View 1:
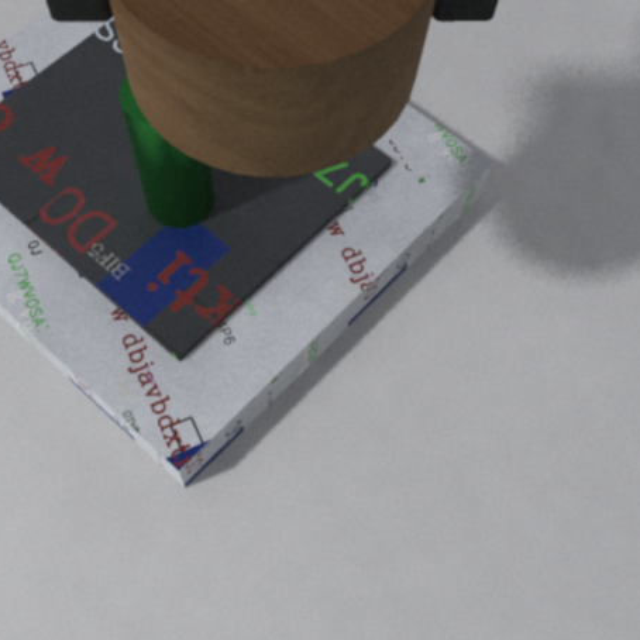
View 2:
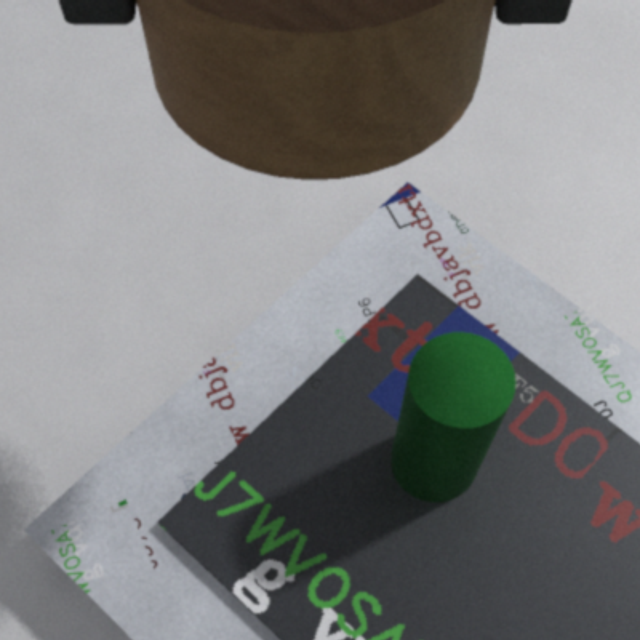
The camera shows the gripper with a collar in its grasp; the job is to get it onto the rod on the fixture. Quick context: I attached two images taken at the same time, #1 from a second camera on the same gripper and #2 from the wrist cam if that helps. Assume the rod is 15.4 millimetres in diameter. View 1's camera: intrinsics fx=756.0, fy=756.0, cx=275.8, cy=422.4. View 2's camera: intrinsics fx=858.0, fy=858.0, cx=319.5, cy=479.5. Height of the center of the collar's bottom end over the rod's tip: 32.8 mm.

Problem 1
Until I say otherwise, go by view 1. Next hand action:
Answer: Swing the collar's top 3.0° away from the viewer, pivoting on its lower end. Shift the collar 17.8 mm to the left and 27.9 mm away from the viewer. Then push it straight on.
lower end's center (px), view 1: (272, 55)
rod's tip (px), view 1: (160, 92)
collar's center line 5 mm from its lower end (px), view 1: (272, 24)
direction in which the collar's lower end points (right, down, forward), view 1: [-0.01, 0.31, 0.95]
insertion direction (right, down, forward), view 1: [0.00, 0.35, 0.94]
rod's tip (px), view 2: (462, 379)
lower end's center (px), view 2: (316, 55)
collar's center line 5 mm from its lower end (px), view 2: (316, 17)
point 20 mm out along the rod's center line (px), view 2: (487, 302)
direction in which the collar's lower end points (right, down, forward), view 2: [0.00, 0.40, 0.92]
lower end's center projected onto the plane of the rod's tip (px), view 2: (316, 229)
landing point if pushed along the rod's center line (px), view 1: (272, 207)
